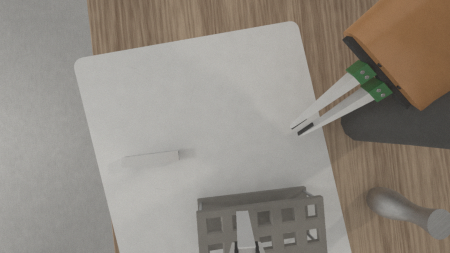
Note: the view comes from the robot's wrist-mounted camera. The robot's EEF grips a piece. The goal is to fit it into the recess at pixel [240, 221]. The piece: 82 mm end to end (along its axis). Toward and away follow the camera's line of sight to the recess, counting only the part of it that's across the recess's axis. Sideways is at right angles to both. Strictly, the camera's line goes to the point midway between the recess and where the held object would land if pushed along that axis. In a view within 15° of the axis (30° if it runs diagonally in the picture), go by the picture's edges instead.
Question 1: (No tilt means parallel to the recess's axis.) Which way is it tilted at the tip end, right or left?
right
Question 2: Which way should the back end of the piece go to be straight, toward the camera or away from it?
Away from the camera, by 8°.
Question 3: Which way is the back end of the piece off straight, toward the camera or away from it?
Toward the camera, by 8°.
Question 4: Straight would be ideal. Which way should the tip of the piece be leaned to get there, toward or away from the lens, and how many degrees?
Toward the lens, 8°
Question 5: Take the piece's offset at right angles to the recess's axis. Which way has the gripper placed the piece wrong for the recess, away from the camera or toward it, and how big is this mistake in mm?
Toward the camera, 12 mm.
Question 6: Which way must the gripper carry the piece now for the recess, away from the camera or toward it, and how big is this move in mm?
Away from the camera, 12 mm.
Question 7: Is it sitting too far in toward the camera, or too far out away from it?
Too far in toward the camera
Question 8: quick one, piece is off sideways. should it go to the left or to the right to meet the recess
to the left
